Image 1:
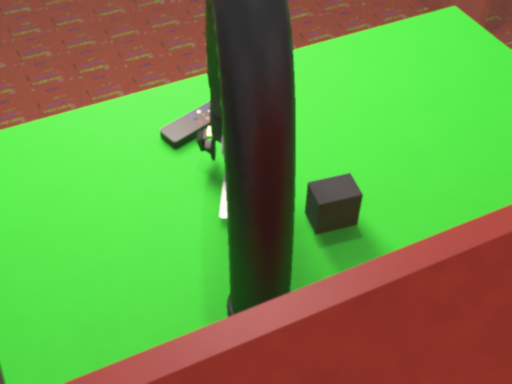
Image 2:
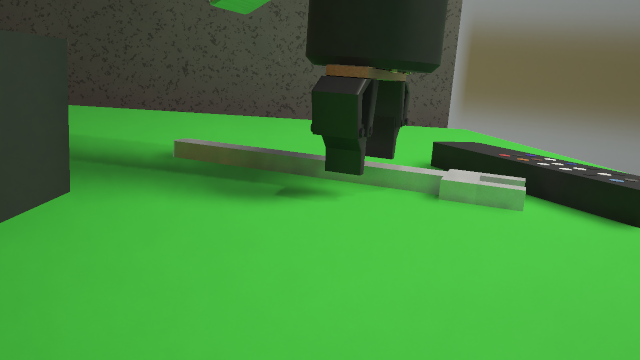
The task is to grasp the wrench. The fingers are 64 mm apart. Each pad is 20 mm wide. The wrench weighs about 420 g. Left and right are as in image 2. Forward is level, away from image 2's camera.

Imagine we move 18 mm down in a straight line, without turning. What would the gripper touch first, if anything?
The table
